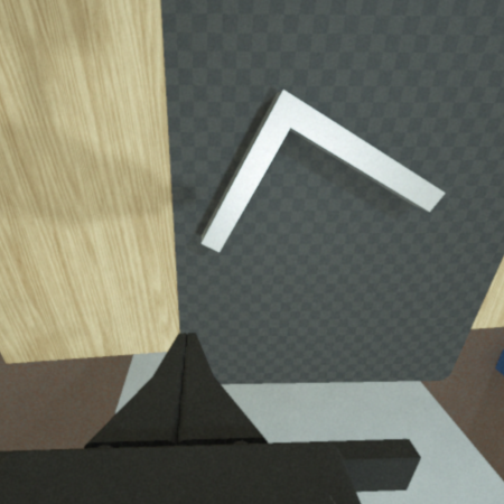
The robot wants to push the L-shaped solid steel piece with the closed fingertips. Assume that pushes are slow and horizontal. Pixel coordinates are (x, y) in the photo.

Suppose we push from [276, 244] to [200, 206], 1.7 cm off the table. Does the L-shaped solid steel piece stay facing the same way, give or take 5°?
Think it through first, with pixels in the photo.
In the photo, it goes mostly left.
The center of mass is at [307, 168].
The push's line passes below the center of mass.
Pushing left, below the center of mass, turns it clockwise.
Answer: No
